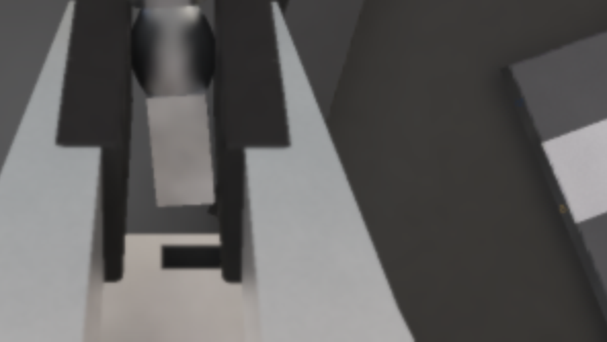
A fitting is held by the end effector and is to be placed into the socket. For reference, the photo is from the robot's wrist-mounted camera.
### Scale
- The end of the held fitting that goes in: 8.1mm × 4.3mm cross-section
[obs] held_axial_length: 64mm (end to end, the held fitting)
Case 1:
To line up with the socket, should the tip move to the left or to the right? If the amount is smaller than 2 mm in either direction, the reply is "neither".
neither

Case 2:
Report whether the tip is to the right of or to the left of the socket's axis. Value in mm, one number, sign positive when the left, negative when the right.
+0.9

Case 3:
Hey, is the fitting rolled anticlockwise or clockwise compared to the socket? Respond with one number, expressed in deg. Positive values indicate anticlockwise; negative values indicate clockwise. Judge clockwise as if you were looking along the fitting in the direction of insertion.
0

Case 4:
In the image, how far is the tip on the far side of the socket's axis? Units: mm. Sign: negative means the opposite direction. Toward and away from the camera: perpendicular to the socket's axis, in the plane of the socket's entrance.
-1.6

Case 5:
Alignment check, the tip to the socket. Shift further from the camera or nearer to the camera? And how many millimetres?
Further, 1.6 mm

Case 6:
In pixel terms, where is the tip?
[185, 195]

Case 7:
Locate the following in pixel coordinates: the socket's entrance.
[191, 256]

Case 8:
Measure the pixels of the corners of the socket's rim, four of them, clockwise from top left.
[163, 246], [219, 246], [220, 268], [162, 267]

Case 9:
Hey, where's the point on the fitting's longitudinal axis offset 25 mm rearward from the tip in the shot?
[172, 45]

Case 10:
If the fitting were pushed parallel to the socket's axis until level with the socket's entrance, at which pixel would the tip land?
[185, 264]
